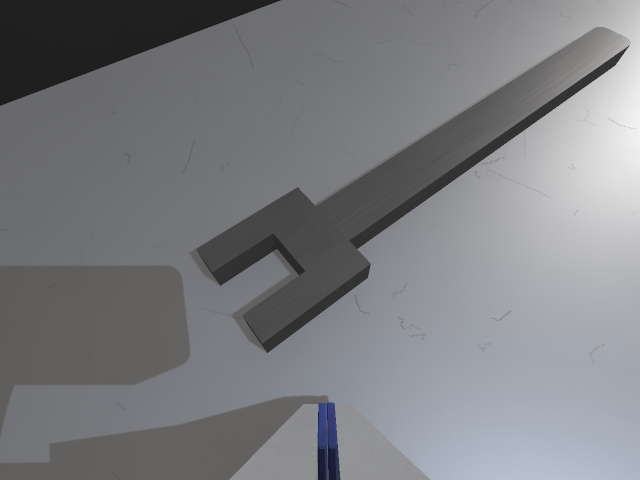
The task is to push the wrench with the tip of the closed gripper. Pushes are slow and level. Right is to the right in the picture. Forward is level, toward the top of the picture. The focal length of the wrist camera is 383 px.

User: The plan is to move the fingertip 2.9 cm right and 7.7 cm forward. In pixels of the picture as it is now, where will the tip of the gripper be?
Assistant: (397, 213)

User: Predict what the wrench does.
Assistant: It slides along with almost no turn.

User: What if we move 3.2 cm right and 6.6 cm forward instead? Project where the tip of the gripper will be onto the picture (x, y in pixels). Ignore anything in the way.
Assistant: (409, 236)

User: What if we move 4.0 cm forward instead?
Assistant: (326, 301)
